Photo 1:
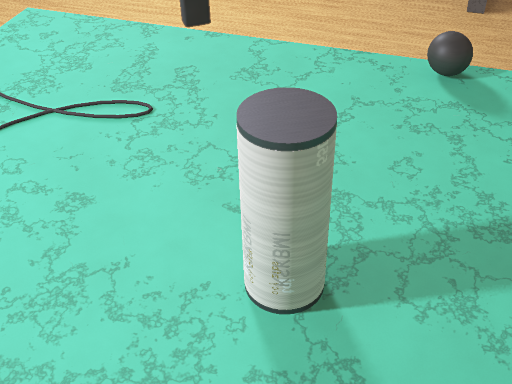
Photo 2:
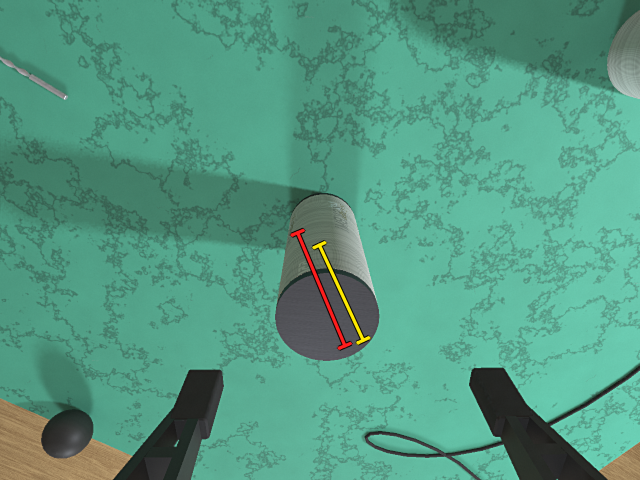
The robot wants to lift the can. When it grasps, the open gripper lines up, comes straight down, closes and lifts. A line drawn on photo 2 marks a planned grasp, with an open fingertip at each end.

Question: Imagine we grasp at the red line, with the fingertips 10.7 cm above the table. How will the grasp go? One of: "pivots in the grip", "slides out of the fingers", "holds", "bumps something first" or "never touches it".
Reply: holds
